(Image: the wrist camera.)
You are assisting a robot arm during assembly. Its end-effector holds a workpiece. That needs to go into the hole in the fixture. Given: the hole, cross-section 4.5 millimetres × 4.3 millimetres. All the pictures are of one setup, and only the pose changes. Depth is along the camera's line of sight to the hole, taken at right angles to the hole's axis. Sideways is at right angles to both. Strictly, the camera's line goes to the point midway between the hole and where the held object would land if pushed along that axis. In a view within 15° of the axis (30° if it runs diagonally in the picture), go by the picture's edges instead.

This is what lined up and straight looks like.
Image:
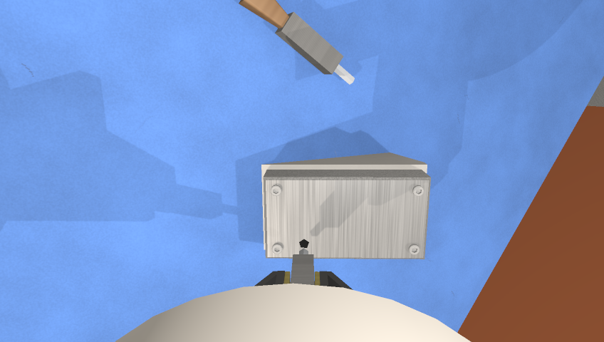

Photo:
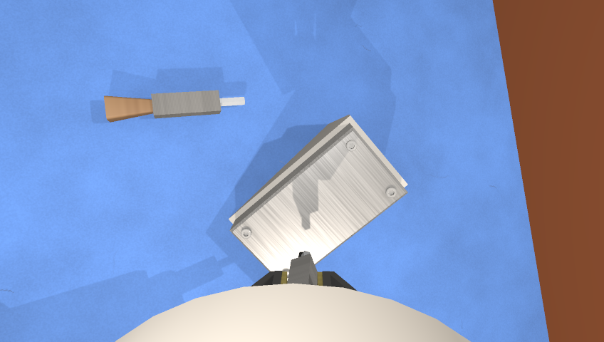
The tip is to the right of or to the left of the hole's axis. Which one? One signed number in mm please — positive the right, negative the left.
1.4
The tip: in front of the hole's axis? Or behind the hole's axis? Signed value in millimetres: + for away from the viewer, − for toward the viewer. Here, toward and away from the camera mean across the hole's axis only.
-5.6
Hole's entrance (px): x=302, y=255
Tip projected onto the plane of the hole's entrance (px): x=306, y=244
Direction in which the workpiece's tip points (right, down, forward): [0.05, -0.20, 0.98]

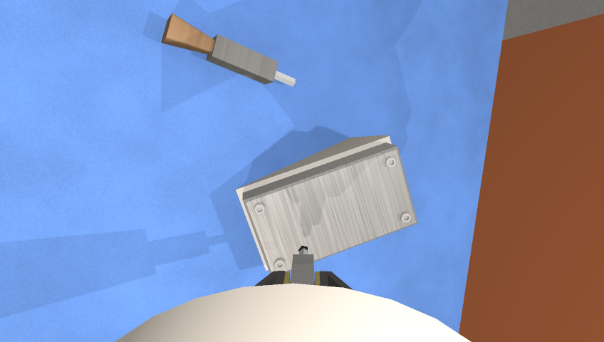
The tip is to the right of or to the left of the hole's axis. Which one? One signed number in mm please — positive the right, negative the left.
-0.2
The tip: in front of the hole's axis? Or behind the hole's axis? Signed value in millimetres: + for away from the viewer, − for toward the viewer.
-2.4
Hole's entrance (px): x=303, y=250
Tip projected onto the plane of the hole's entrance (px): x=301, y=245
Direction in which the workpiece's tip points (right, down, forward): [0.02, -0.24, 0.97]

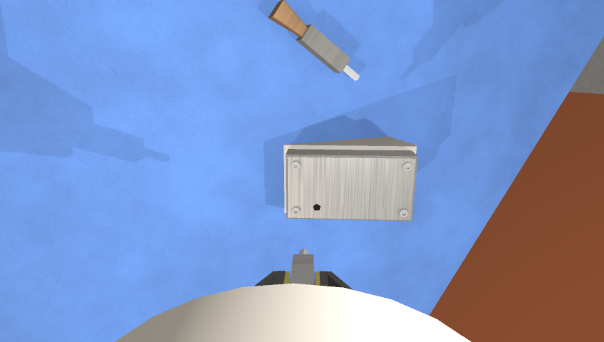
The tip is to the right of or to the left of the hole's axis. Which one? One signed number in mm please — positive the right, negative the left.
-4.8
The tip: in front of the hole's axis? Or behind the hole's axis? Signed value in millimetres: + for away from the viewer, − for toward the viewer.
-2.0
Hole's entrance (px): x=316, y=207
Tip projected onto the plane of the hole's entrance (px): x=308, y=203
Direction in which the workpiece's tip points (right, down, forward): [0.02, -0.24, 0.97]
